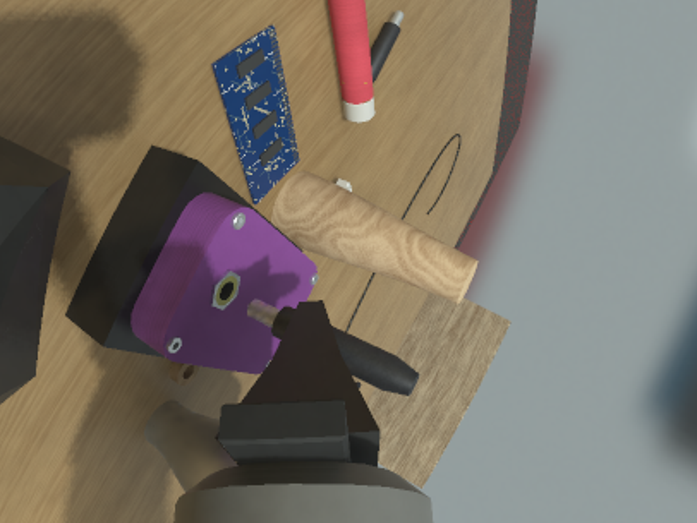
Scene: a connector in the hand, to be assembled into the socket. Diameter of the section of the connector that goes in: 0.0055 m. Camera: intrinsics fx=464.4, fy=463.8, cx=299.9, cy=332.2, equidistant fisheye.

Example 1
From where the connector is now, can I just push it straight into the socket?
Not yet. Tilt the connector's back end 2.7° down in the image, pivoting on its tip. Shift the connector 0.6 mm up in the image and 0.6 mm away from the camera. Then slide it straight in.
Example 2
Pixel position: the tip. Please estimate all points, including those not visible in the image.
[251, 306]
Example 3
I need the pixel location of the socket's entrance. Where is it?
[226, 291]
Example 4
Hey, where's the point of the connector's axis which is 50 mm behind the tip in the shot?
[408, 382]
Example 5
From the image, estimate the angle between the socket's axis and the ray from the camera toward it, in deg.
57.6°
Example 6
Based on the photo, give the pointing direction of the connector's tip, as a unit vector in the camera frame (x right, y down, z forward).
[-0.83, -0.40, 0.39]
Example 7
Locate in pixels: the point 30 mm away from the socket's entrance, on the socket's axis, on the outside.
[308, 335]
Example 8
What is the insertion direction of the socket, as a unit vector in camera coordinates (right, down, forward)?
[-0.81, -0.45, 0.37]
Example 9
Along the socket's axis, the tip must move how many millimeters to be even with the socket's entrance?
10.3 mm
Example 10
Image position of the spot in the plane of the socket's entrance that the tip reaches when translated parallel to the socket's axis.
[224, 292]
